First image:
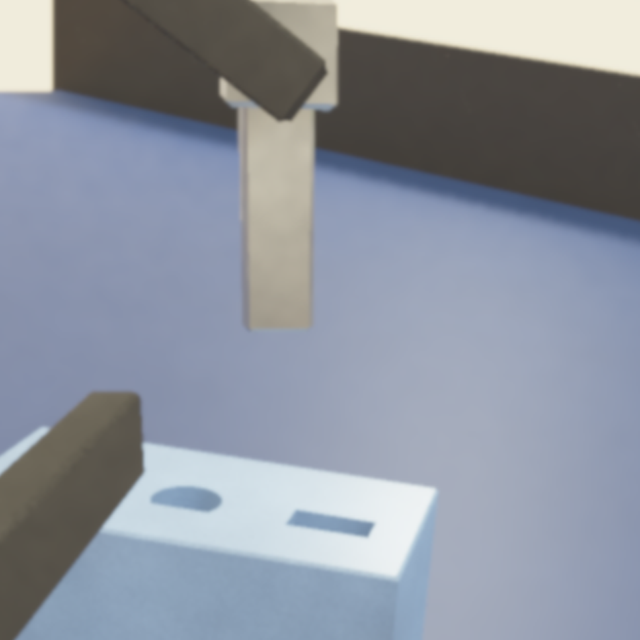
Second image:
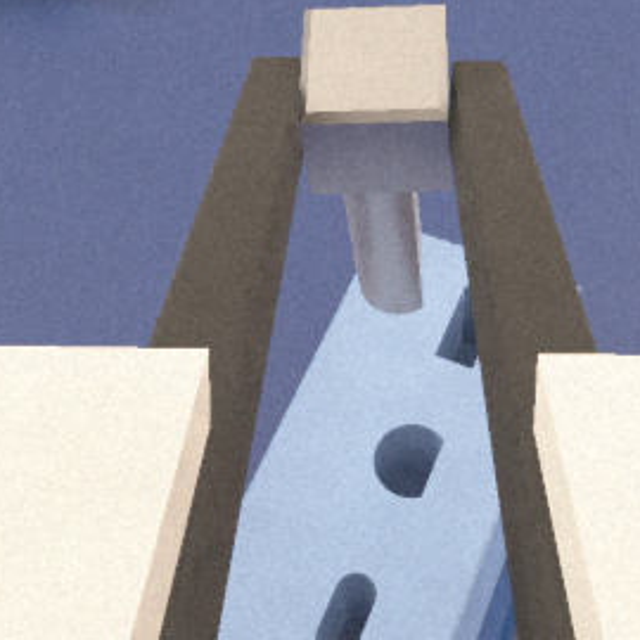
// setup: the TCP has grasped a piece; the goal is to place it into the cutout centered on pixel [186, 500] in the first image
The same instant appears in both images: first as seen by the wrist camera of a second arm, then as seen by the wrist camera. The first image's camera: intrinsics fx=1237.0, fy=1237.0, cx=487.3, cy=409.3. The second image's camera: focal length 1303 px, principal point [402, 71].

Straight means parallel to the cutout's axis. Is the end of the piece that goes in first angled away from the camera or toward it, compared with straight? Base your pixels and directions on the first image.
toward

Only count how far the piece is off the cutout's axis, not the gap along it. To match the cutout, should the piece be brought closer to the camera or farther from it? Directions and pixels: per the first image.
Closer

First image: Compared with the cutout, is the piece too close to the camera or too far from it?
Too far

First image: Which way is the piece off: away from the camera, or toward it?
away

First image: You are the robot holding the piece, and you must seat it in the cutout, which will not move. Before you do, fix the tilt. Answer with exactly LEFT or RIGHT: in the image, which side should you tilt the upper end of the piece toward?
RIGHT

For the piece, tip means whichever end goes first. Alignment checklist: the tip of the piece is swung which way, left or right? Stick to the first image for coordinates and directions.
right

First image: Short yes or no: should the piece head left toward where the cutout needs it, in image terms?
Yes

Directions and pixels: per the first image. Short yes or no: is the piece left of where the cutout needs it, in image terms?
No

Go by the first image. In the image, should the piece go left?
Yes
